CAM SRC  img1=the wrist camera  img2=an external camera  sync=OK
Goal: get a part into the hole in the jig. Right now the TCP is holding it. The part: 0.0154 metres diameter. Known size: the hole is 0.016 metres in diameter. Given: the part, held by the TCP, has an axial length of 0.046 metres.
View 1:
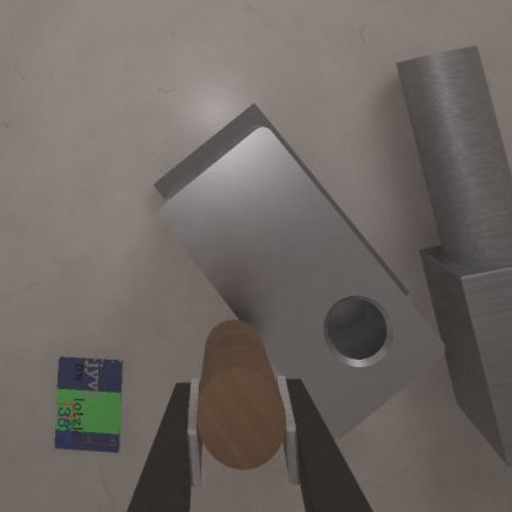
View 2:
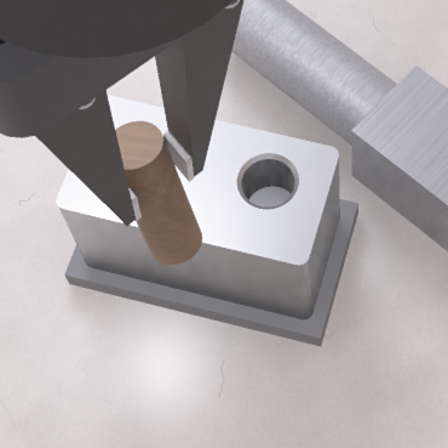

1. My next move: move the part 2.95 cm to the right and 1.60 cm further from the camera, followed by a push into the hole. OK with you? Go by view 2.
Not yet. Swing the part's tail end 4.9° to the right and 10.6° nearer to the camera, pivoting on its tip. Then make that move, and slide it straight in.
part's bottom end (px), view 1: (234, 352)
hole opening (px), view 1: (358, 331)
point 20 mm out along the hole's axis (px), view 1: (381, 367)
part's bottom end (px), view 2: (175, 241)
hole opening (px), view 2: (267, 180)
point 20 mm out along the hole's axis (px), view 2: (263, 150)
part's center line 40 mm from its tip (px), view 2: (139, 158)
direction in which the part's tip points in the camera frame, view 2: [0.12, 0.62, 0.77]
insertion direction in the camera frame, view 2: [-0.01, 0.50, 0.87]
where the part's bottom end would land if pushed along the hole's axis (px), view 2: (178, 251)
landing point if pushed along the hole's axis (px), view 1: (233, 339)
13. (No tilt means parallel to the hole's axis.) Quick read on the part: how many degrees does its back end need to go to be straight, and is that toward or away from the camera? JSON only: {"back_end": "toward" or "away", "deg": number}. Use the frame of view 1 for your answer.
{"back_end": "away", "deg": 11.2}
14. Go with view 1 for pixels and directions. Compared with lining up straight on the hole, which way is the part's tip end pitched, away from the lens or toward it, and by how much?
Away from the lens, 11.2°
